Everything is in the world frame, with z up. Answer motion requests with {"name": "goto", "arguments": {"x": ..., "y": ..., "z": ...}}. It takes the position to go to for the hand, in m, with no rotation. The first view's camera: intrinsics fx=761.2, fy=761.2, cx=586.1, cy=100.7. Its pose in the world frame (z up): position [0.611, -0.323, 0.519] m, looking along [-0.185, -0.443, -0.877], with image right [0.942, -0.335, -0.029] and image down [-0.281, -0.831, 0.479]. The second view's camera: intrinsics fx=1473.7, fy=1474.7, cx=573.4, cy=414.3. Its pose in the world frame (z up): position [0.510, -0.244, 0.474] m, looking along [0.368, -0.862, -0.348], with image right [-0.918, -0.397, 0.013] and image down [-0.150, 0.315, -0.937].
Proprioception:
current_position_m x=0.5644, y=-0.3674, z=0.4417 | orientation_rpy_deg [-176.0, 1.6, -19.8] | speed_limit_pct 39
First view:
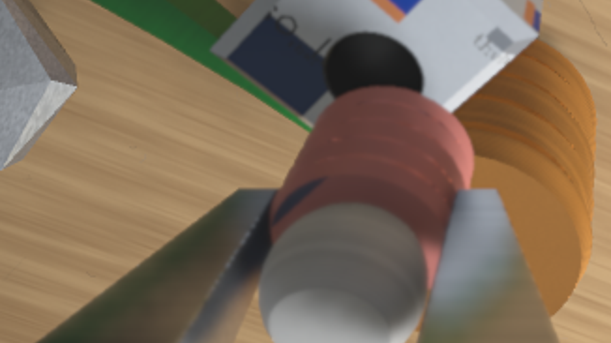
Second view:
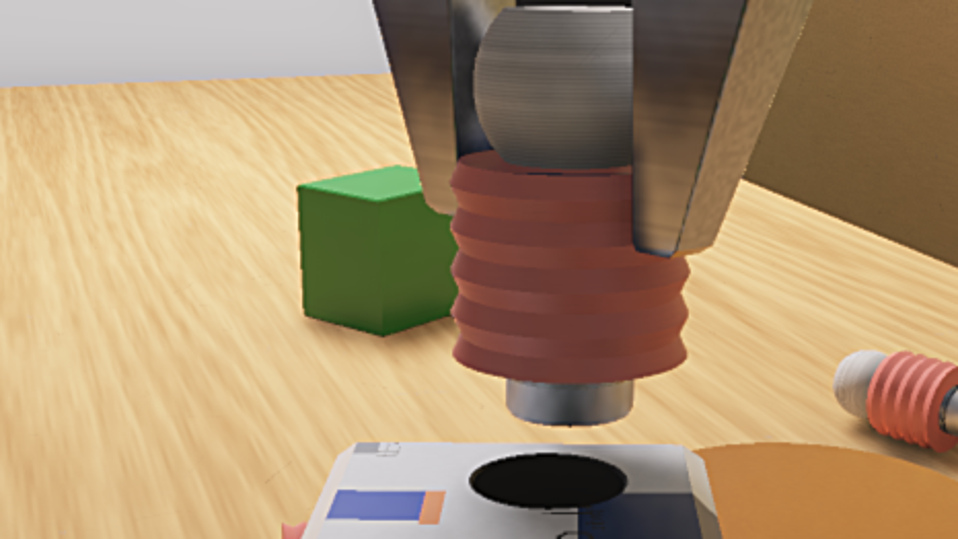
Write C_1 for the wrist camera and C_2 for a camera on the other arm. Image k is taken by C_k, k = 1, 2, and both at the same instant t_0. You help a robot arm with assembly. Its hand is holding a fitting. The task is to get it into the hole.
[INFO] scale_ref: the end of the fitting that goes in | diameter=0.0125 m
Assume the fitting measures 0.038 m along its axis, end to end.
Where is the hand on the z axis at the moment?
0.4417 m
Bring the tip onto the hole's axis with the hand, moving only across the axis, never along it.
{"name": "goto", "arguments": {"x": 0.5630, "y": -0.3594, "z": 0.4420}}
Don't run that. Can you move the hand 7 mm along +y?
{"name": "goto", "arguments": {"x": 0.5644, "y": -0.3604, "z": 0.4417}}
